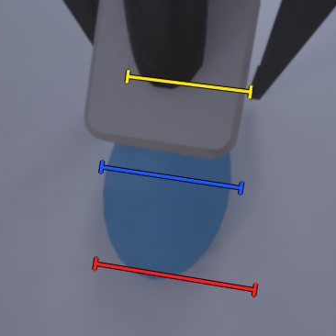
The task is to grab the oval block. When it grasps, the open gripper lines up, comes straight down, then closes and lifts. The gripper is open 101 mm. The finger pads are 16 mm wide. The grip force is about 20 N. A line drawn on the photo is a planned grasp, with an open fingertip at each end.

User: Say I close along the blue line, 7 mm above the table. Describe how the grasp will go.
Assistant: It's held firmly, and lifts cleanly.
